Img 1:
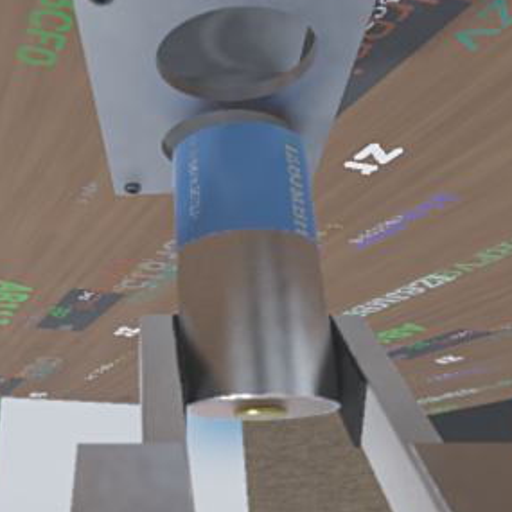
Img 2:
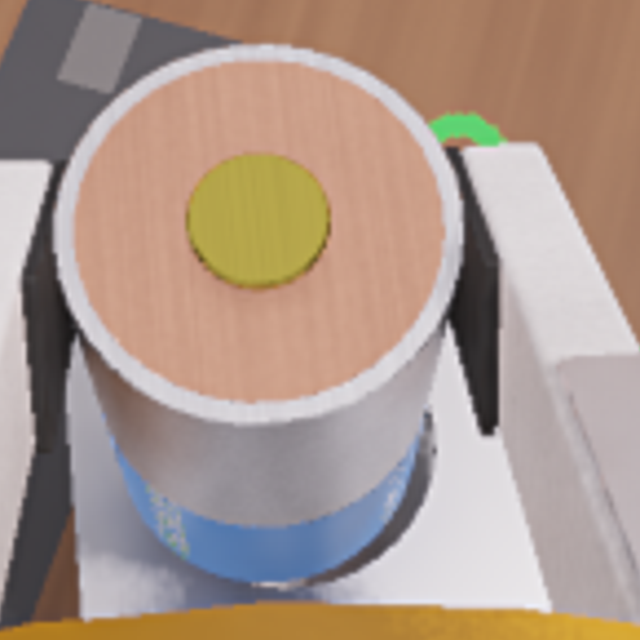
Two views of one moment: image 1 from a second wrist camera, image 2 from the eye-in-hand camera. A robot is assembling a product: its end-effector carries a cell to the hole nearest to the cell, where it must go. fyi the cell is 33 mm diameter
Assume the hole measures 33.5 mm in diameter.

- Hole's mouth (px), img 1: (227, 144)
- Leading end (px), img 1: (238, 154)
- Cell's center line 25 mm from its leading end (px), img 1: (246, 248)
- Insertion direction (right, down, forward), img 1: [0.00, -0.88, 0.48]
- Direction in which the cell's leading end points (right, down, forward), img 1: [0.00, -0.87, 0.48]
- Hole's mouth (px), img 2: (289, 444)
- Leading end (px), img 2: (266, 439)
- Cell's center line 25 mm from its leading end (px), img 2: (263, 368)
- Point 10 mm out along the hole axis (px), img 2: (289, 418)
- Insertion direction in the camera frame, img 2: [0.01, 0.52, 0.85]
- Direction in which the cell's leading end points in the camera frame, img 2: [0.01, 0.52, 0.85]
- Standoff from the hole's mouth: 3 mm
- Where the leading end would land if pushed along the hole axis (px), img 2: (266, 447)
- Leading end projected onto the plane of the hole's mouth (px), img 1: (237, 143)
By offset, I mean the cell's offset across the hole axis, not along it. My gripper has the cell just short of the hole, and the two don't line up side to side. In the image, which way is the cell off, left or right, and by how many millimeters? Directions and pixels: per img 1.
Right, 3 mm
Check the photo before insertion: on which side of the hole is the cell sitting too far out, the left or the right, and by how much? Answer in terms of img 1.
The right, 3 mm
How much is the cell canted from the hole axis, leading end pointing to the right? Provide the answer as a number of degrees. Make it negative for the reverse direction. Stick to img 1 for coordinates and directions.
0.0
